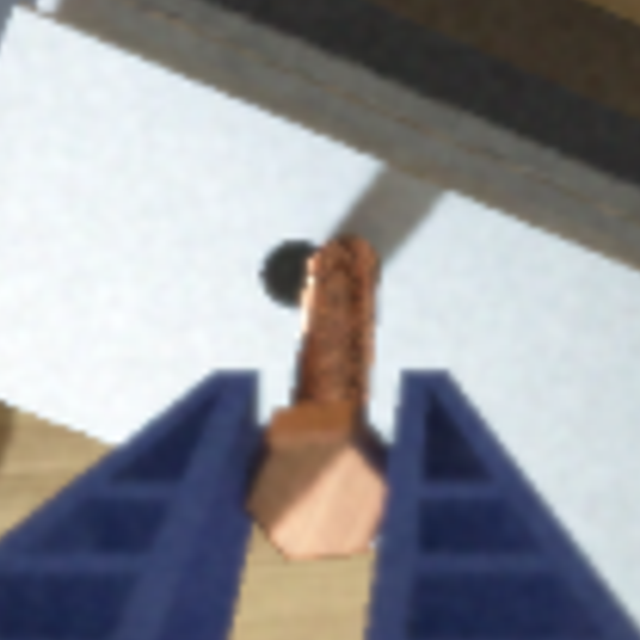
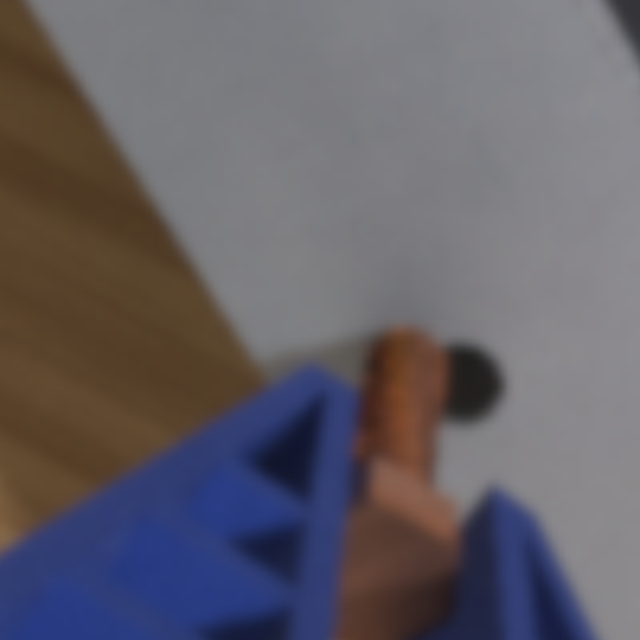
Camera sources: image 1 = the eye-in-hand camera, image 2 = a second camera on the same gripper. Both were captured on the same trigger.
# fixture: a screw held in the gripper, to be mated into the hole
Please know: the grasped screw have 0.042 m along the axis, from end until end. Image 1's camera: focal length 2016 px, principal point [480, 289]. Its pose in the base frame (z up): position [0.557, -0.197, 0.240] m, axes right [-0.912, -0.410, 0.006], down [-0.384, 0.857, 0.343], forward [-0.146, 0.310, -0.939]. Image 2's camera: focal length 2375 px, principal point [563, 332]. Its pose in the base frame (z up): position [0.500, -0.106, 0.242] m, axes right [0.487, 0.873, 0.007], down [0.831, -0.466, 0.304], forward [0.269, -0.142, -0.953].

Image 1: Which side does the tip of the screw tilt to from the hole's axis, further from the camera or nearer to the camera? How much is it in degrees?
Nearer, 2°
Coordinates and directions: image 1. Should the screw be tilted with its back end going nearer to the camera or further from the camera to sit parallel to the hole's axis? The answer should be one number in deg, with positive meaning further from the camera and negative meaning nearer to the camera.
-2
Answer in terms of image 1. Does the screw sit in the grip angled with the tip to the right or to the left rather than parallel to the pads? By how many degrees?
Left, 1°
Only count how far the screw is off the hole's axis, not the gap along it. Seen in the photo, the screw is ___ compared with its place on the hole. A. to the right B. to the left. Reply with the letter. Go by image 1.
A
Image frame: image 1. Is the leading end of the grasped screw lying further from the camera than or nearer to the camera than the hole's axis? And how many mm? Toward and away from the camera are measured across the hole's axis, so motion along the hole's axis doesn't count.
Nearer, 1.8 mm
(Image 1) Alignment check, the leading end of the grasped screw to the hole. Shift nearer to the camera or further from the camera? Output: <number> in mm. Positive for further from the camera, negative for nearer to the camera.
1.8
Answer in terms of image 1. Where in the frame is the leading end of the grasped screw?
[346, 265]
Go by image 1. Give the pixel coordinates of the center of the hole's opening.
[297, 275]
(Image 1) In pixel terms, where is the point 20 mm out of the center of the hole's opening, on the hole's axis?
[276, 364]
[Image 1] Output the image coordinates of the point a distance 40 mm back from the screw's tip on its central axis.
[319, 486]
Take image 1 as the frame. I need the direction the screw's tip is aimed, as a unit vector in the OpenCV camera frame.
[-0.02, -0.38, 0.93]
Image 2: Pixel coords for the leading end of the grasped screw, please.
[405, 363]
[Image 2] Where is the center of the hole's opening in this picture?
[460, 385]
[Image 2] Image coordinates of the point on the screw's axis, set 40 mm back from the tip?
[374, 565]
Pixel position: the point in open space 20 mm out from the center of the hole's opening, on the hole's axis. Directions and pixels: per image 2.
[449, 485]
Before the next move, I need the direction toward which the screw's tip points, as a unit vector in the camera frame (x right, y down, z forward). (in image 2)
[-0.02, -0.27, 0.96]
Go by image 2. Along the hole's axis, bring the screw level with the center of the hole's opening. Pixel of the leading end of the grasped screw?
[406, 362]
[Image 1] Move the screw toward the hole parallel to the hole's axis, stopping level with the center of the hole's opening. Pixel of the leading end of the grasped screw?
[346, 264]
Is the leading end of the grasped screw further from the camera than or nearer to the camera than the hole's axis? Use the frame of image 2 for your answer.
Nearer
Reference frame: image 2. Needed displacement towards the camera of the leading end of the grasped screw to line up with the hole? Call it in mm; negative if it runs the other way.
-1.1
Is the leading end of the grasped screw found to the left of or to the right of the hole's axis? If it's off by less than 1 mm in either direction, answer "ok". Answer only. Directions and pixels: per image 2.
Left
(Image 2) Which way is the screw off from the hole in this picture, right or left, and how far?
Left, 4.1 mm
